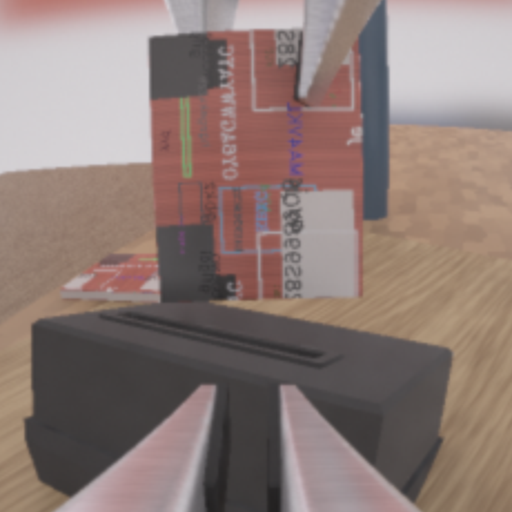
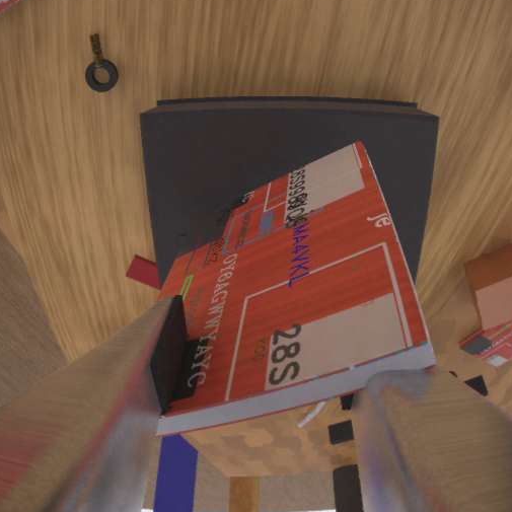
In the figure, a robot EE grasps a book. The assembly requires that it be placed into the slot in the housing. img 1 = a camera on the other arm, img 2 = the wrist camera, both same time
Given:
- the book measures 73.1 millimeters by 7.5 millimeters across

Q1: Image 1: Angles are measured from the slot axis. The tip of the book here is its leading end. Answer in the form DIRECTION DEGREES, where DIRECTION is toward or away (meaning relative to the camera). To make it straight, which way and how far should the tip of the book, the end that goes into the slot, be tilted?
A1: toward 4
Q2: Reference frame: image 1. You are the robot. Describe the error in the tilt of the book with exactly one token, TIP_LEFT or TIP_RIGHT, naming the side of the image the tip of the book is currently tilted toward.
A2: TIP_RIGHT
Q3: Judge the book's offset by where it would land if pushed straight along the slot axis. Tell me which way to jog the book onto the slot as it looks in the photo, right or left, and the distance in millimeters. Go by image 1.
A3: Left, 15.8 millimeters
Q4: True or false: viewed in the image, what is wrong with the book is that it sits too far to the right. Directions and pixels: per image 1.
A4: True
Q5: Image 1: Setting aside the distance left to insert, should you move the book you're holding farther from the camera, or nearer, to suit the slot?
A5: Nearer
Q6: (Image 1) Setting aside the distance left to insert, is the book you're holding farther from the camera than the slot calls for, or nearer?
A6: Farther
